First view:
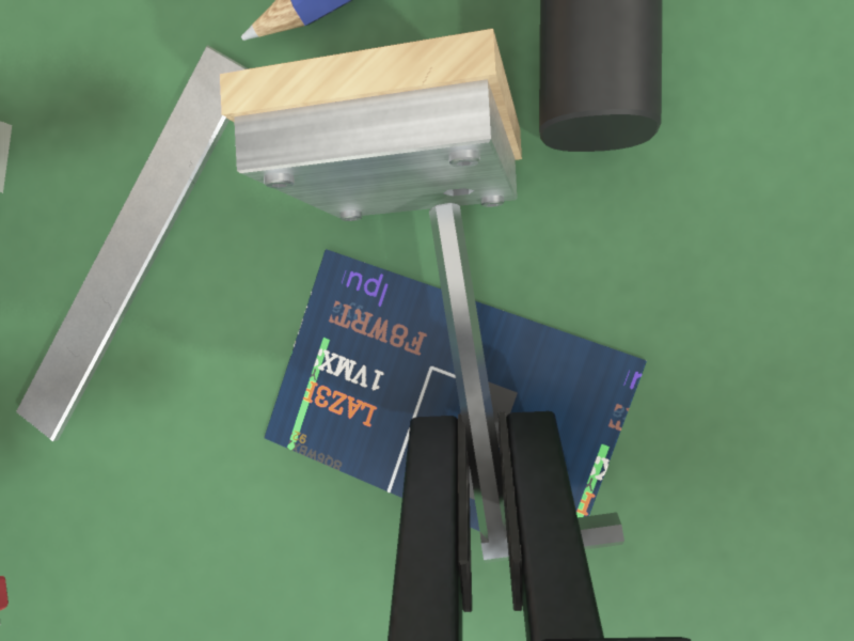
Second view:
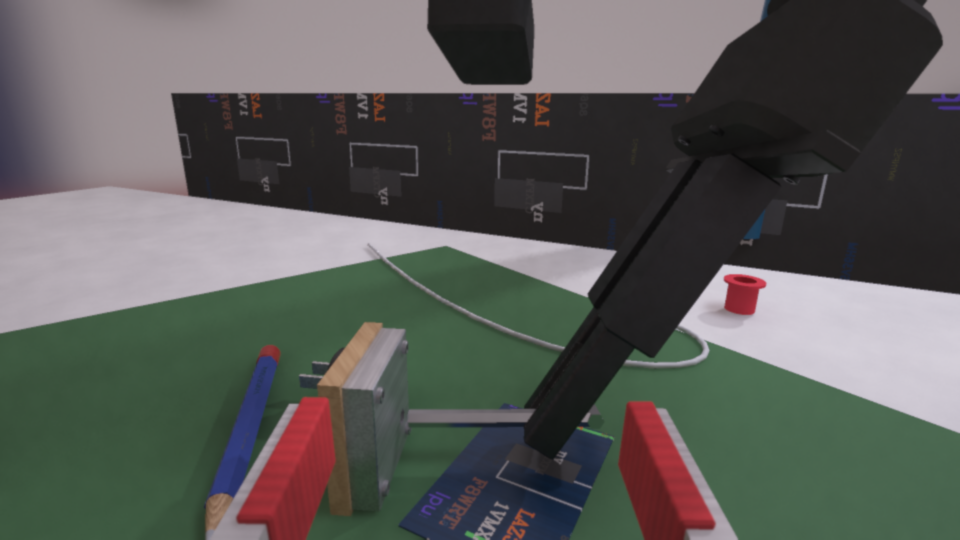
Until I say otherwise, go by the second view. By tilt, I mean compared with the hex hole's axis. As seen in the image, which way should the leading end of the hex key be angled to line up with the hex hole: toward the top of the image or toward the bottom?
top

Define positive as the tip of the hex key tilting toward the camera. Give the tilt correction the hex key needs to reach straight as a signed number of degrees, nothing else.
-5

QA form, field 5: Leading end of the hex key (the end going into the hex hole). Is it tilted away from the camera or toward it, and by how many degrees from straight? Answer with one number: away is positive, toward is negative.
-5°

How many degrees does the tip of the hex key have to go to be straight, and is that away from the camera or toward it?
5°, away from the camera

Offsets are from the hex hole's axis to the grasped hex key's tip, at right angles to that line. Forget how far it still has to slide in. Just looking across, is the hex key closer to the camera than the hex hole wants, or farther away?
closer

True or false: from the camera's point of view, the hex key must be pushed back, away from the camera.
True

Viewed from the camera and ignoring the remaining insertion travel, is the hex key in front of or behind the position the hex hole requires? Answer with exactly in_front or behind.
in_front
